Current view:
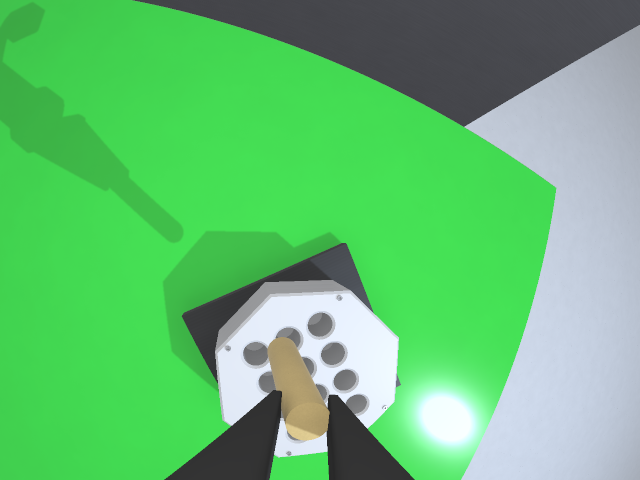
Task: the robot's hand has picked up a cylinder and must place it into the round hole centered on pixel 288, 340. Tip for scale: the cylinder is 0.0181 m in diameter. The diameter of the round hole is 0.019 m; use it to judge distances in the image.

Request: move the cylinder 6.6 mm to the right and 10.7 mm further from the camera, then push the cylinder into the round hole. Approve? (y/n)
Yes. It's already straight, so go ahead.
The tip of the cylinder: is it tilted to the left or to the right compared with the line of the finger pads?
Left
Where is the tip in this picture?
x=282, y=351
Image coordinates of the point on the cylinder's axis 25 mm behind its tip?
x=287, y=366
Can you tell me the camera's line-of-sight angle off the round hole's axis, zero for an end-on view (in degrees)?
20.5°
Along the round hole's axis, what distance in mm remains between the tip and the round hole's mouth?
42.2 mm
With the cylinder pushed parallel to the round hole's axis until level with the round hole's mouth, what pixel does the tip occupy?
x=275, y=330
